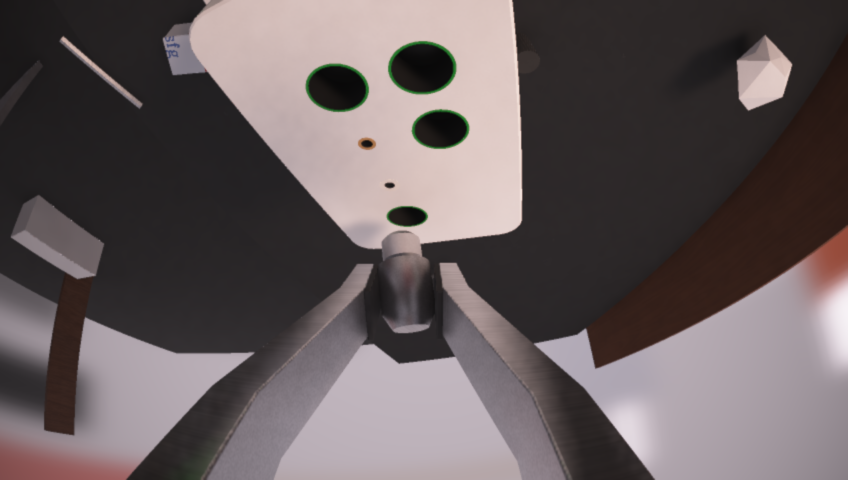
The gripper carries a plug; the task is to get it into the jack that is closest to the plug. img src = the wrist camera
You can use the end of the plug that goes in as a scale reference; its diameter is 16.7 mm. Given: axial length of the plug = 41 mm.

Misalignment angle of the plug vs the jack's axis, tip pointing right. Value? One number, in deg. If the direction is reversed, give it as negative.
-7
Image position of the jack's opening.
[407, 216]
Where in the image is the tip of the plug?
[400, 236]
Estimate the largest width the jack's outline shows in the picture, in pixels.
38 px
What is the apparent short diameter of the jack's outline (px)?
19 px
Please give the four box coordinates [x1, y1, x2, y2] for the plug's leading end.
[386, 230, 413, 242]
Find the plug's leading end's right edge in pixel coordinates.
[413, 235]
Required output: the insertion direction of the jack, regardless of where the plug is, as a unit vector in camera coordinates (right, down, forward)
[-0.02, -0.89, 0.46]
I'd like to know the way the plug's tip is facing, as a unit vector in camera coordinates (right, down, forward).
[-0.13, -0.89, 0.44]
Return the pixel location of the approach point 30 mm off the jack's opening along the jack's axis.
[406, 278]
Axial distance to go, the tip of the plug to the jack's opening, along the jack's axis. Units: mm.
11.3 mm
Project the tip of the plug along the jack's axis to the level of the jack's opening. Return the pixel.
[400, 214]
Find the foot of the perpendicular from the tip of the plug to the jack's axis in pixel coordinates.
[407, 238]
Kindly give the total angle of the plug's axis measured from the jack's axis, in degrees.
7°
